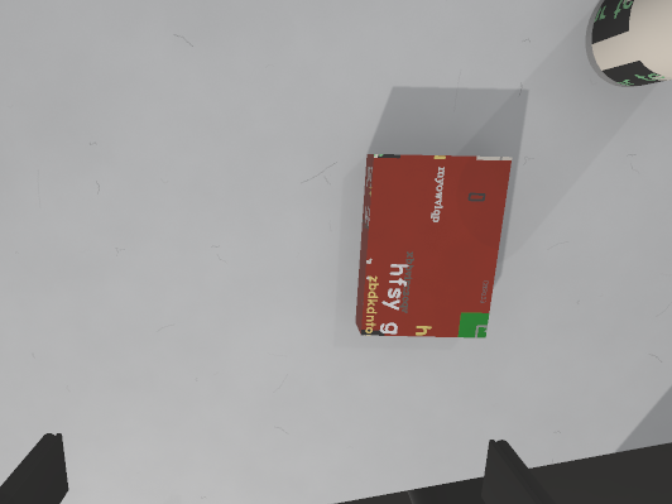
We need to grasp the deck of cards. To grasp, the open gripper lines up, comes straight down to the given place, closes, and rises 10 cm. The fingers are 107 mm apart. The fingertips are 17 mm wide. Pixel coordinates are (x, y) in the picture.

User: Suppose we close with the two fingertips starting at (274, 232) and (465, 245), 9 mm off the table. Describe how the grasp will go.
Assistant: A finger hits the deck of cards on the way in.
